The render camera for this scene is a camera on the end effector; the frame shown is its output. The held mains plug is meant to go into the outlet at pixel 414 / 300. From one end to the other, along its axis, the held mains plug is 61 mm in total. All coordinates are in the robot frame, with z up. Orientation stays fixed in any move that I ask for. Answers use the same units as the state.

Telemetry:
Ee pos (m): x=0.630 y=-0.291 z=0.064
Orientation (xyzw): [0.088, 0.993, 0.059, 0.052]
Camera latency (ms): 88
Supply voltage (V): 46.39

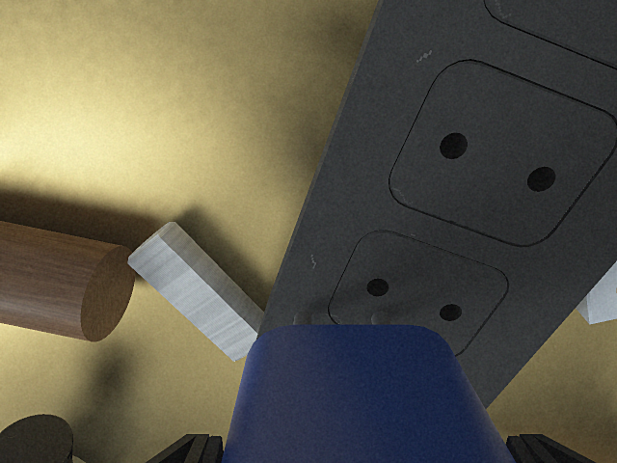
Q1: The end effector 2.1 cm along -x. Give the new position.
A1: x=0.609 y=-0.291 z=0.064
